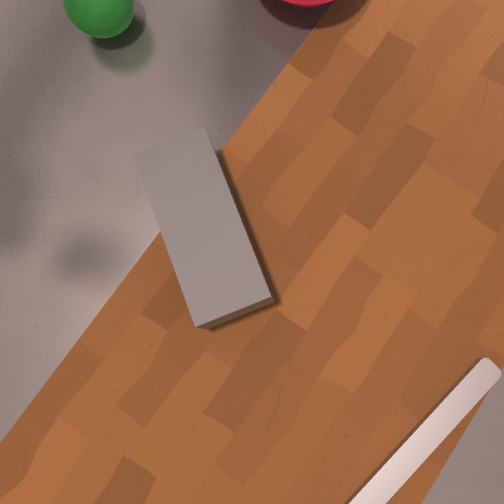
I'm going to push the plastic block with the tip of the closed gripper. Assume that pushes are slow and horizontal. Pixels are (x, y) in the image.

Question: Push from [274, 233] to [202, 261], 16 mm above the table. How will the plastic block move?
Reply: It slides, and turns clockwise by about 35° (seen from above).
